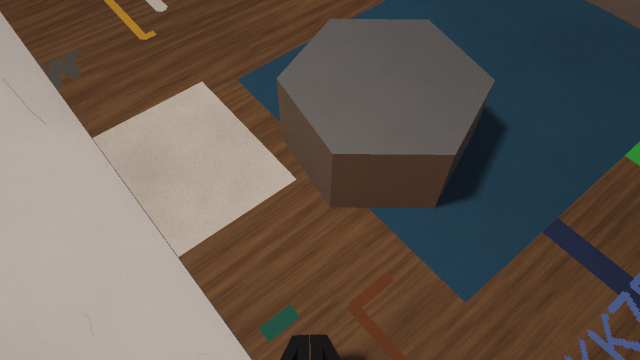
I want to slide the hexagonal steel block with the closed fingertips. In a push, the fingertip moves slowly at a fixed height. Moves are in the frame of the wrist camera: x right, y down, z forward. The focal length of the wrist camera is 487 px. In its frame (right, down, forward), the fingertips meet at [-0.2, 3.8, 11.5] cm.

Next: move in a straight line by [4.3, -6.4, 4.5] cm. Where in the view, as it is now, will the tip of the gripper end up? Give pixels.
[445, 101]

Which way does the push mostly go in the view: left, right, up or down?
up

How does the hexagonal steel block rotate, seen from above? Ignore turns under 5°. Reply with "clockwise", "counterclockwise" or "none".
counterclockwise

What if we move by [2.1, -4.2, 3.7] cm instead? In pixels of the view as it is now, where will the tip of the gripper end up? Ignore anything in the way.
[378, 167]
